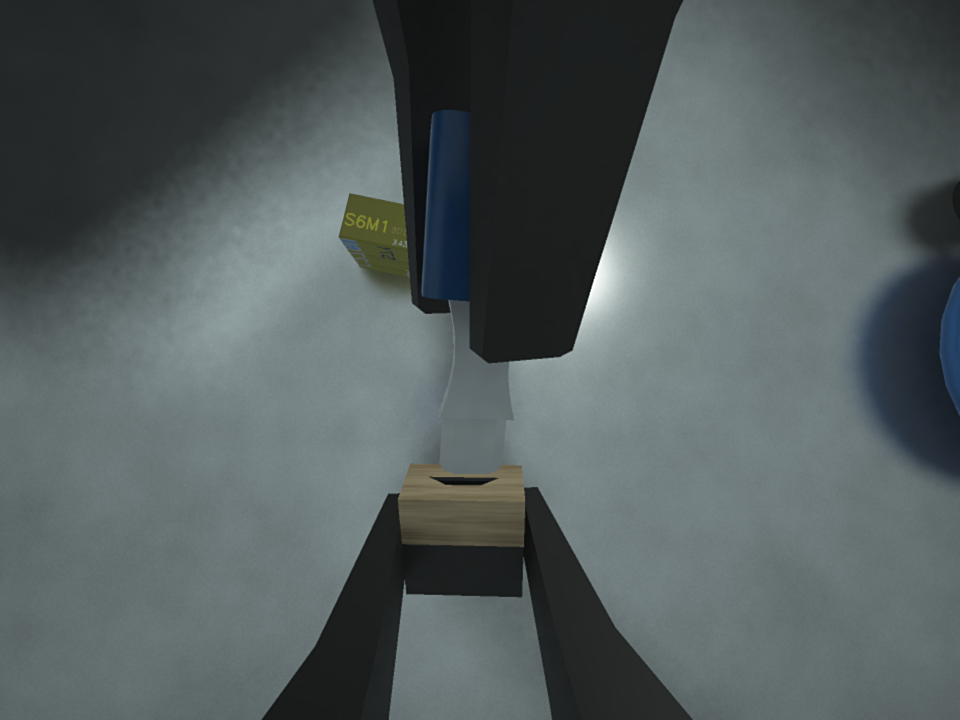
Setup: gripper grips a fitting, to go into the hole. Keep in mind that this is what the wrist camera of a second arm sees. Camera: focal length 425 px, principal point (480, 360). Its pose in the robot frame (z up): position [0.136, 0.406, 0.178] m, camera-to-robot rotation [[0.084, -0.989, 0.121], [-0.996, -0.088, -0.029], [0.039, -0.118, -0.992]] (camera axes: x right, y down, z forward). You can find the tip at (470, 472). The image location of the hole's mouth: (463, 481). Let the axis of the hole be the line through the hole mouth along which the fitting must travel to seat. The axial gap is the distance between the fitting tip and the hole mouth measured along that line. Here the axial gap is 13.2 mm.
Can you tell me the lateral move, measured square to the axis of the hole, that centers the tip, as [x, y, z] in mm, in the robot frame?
[7.0, 2.1, -14.7]

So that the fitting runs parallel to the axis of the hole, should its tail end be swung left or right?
Left

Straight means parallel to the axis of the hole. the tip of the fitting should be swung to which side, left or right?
right

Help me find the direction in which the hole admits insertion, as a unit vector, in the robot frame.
[-0.89, -0.10, -0.44]

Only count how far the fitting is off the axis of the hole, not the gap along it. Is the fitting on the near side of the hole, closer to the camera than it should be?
Yes

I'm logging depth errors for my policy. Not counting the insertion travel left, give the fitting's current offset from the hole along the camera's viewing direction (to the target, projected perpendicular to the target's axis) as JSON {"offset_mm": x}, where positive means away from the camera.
{"offset_mm": -16.3}

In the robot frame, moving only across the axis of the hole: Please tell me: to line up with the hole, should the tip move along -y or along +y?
+y

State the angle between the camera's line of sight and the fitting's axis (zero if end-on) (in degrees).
62.3°

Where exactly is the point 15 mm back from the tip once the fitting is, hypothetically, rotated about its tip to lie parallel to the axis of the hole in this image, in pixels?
(469, 392)

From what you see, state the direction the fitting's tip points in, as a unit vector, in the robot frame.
[-0.94, -0.01, -0.34]

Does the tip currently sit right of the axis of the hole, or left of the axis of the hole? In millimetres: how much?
Right, 1.4 mm

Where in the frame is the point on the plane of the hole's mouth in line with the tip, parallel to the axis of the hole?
(471, 534)

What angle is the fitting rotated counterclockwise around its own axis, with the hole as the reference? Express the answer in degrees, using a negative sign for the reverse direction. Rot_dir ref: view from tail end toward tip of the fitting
+9.9

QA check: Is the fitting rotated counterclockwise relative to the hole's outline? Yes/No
Yes

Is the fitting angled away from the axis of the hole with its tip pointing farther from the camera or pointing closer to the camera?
Closer

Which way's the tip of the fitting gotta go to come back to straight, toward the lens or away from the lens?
Away
